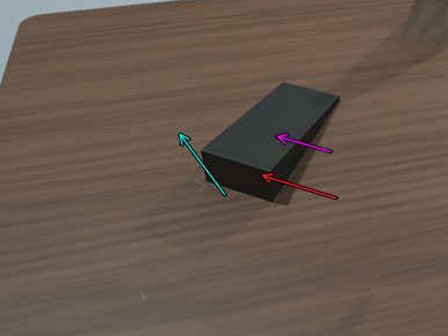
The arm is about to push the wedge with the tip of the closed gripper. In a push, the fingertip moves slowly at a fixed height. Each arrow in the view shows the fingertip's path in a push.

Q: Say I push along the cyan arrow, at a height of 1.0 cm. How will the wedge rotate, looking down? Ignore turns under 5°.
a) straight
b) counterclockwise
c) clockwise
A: c
